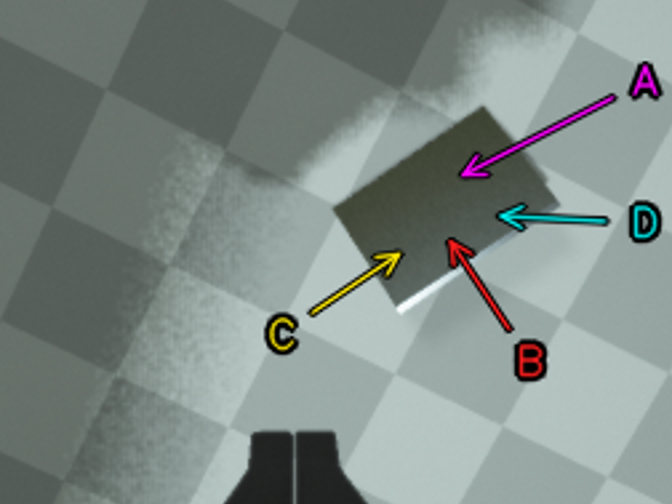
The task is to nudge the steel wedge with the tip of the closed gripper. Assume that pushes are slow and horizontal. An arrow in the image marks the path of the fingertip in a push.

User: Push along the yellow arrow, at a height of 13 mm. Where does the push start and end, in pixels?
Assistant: From (312, 312) to (398, 254)

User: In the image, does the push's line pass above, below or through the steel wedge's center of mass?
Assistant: Through it

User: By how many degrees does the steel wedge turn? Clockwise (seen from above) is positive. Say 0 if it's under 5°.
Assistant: 0
